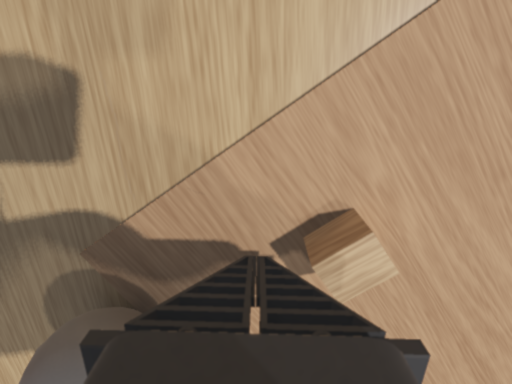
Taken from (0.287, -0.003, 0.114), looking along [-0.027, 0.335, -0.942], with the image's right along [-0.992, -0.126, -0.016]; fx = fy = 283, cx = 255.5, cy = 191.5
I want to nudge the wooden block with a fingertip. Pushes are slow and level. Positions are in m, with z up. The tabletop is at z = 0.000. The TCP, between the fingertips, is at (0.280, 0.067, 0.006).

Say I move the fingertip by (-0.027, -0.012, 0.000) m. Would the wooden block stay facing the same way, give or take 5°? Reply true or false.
false
